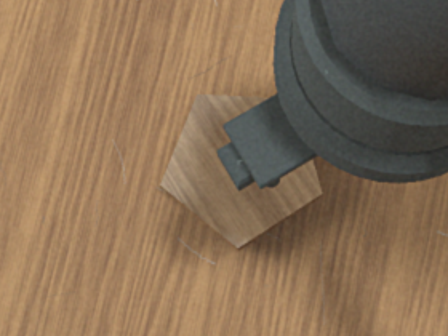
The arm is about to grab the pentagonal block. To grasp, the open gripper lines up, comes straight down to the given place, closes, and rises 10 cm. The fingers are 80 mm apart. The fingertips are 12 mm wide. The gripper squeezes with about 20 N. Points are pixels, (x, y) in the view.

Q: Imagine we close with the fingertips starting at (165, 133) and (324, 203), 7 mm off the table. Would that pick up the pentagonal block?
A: Yes
